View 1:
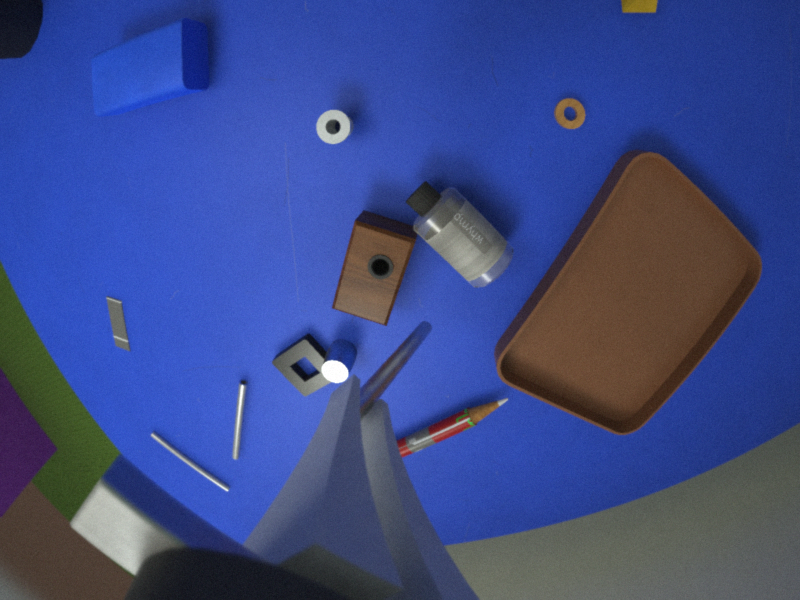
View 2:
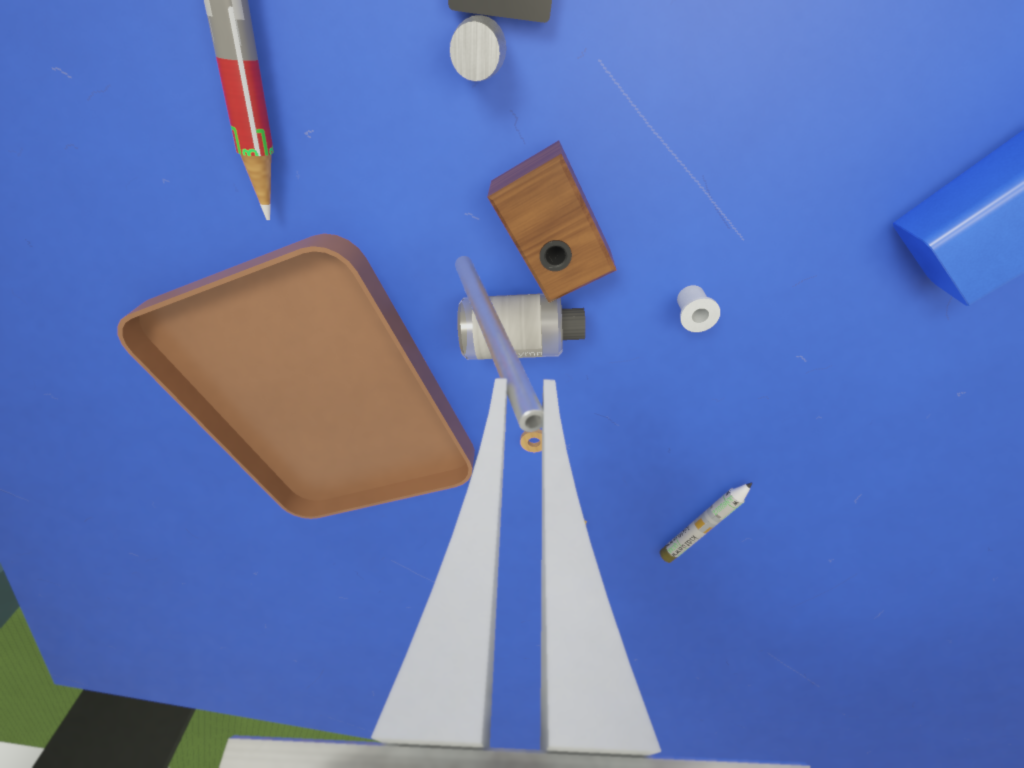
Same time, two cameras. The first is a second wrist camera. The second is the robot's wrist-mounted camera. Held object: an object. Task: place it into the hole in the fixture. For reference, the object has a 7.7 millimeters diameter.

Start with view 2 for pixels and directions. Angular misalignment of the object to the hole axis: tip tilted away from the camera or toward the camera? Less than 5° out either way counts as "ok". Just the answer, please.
ok
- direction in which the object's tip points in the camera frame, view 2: [-0.25, -0.58, 0.77]
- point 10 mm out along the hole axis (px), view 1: (377, 273)
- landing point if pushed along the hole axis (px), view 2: (466, 252)
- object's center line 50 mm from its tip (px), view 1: (398, 359)
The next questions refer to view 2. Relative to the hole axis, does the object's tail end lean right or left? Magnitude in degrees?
right, 17°
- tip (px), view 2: (463, 264)
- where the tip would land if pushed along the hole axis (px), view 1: (426, 317)
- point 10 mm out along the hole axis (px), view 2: (556, 265)
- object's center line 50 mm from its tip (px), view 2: (488, 320)
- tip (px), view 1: (425, 327)
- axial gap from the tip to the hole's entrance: 12.6 mm
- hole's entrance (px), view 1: (380, 267)
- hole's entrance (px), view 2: (555, 256)
